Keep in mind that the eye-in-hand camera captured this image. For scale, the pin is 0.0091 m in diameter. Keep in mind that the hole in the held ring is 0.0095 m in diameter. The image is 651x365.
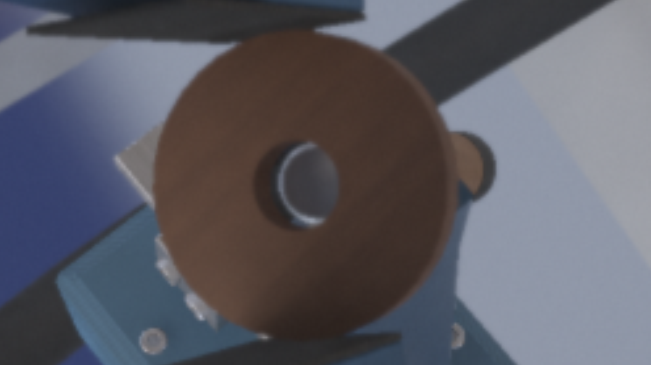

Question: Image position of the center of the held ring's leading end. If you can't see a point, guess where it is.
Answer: (311, 183)
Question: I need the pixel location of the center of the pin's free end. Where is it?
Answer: (316, 183)
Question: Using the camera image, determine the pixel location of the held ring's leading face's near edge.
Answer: (458, 168)
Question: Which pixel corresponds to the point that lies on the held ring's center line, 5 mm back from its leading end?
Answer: (296, 185)
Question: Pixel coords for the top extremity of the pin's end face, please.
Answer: (312, 147)
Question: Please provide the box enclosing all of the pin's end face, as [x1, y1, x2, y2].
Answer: [282, 147, 350, 218]
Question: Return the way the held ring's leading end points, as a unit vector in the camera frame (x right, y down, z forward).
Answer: [0.31, -0.01, 0.95]
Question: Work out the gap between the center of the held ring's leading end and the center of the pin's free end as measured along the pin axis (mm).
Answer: 4.4
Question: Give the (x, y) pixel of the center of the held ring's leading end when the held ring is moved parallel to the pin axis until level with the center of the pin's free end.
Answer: (323, 182)
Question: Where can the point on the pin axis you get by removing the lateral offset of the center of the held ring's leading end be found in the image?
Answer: (303, 184)
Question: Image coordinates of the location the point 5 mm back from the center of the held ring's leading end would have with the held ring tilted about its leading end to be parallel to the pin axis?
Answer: (296, 185)
